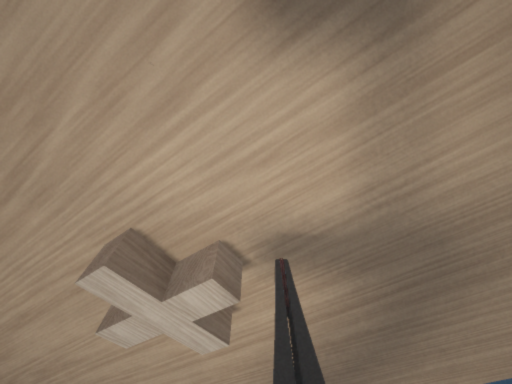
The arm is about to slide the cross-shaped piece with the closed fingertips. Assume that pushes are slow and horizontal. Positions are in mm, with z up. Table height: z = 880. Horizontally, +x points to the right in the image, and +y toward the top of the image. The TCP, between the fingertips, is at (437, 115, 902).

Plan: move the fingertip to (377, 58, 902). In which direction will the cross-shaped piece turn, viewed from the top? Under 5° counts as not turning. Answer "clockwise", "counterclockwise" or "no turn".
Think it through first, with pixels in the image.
The push goes from (280, 263) to (190, 318).
In the image, it goes mostly left.
The center of mass is at (170, 297). Projected to the push's height, it's at (166, 306).
The push's line passes below the center of mass.
Pushing left, below the center of mass, turns it clockwise.
Answer: clockwise
